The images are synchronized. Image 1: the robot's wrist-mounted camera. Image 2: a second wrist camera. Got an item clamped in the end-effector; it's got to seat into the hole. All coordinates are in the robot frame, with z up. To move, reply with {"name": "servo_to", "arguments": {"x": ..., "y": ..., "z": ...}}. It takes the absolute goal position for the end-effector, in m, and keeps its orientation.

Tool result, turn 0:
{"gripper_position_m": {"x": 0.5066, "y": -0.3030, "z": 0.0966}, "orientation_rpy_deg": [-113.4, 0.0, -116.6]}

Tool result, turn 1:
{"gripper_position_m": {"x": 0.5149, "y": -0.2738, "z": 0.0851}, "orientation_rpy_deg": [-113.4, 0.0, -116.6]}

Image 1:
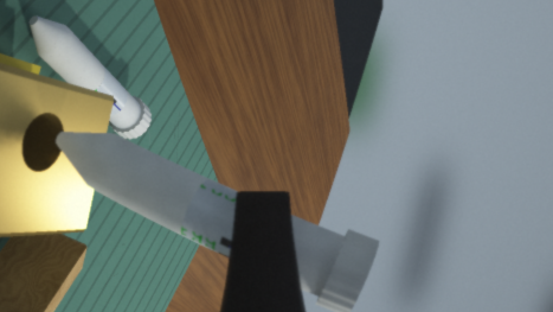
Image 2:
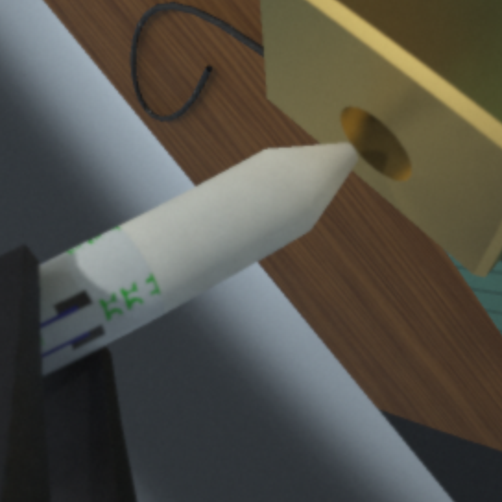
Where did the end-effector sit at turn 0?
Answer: {"x": 0.5066, "y": -0.3030, "z": 0.0966}
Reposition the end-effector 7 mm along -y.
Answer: {"name": "servo_to", "arguments": {"x": 0.5149, "y": -0.2808, "z": 0.0851}}
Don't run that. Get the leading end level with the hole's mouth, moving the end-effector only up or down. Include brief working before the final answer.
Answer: Now at {"x": 0.5149, "y": -0.2738, "z": 0.0851}
Move by {"x": 0.0000, "y": 0.0000, "z": -0.0034}
x: 0.5149 + 0.0000 = 0.5149
y: -0.2738 + 0.0000 = -0.2738
z: 0.0851 - 0.0034 = 0.0817
Answer: {"name": "servo_to", "arguments": {"x": 0.5149, "y": -0.2738, "z": 0.0817}}
